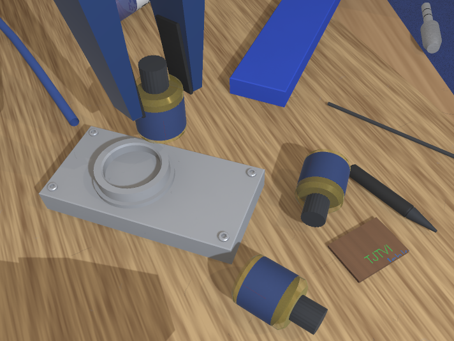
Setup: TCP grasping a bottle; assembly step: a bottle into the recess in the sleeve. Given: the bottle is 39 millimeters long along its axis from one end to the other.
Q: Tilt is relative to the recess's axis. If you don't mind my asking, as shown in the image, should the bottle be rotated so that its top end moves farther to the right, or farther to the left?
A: Its top end should move 2° farther to the left.

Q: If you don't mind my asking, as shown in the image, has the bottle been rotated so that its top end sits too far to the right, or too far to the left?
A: Its top end sits 2° too far to the right.

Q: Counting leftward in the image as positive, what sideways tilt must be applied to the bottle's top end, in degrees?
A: 2°

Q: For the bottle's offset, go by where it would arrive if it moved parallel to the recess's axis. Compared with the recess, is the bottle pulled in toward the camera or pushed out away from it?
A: Pushed out

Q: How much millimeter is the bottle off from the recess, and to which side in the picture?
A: 19.6 mm to the right
